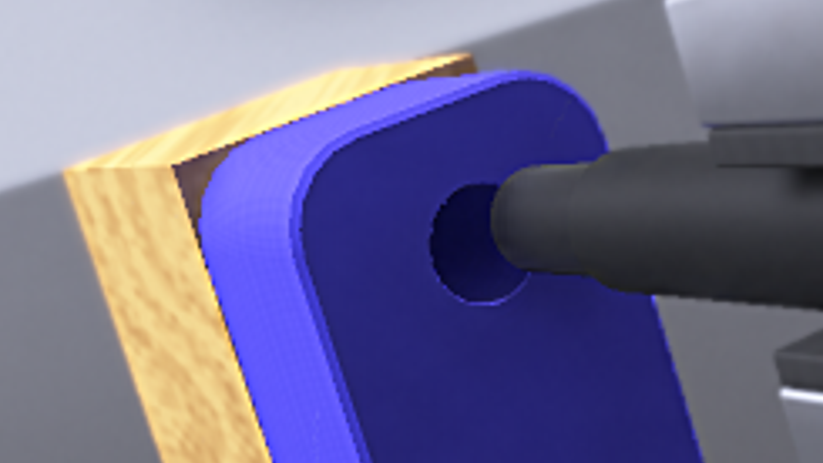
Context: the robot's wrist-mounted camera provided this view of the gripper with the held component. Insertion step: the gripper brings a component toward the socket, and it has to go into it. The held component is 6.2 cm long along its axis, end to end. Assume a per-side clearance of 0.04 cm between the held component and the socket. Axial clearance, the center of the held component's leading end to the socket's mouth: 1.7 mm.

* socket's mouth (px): (484, 243)
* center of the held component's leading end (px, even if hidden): (538, 219)
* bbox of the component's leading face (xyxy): [490, 168, 585, 270]
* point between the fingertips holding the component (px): (806, 232)
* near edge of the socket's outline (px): (431, 242)
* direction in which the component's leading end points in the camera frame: [-0.36, -0.01, 0.93]
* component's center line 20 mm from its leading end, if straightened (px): (683, 221)
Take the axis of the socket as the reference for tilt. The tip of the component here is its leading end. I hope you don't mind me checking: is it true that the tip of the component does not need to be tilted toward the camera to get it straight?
No
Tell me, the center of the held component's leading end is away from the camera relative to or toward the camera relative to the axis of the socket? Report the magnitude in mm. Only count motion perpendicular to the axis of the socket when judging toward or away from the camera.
away, 3.7 mm
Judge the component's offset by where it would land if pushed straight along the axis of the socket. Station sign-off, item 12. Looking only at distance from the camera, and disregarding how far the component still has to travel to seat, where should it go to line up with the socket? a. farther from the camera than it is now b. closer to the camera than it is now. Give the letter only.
b
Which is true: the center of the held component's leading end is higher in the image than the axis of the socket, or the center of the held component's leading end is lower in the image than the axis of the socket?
higher
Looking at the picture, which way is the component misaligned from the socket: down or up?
Up
